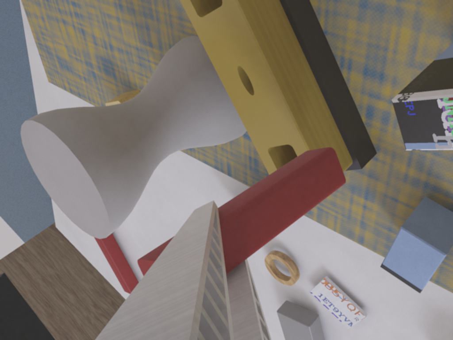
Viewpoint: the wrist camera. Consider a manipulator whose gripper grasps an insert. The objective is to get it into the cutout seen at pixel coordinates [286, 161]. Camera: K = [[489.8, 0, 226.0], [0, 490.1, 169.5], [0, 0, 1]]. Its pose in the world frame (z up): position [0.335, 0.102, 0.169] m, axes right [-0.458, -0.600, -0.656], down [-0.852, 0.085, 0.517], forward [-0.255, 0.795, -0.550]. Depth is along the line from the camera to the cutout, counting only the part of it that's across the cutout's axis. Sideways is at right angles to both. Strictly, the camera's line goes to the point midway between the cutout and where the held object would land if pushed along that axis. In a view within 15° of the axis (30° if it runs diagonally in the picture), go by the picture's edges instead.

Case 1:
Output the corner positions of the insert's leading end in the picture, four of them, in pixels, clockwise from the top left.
[303, 151], [333, 146], [347, 184], [316, 186]

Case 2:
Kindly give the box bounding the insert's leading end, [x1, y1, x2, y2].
[303, 146, 347, 186]

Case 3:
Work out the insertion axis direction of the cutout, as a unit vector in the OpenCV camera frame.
[0.66, -0.52, 0.55]

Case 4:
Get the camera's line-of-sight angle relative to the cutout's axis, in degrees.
51 degrees

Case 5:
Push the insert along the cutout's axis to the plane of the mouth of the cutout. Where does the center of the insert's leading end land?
[337, 155]

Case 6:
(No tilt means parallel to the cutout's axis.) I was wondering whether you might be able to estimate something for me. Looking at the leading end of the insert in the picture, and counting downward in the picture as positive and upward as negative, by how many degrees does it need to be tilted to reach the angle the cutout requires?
-6°

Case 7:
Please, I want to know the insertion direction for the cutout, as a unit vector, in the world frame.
[0.00, 0.00, -1.00]

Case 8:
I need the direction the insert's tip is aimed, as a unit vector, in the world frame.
[-0.12, 0.00, -0.99]

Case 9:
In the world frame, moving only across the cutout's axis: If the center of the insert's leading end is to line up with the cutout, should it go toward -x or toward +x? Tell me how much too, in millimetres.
+x, 0.6 mm

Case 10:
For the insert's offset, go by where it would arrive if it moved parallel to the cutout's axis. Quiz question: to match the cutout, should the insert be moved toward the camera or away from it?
Away from it

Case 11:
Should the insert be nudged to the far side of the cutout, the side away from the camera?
Yes
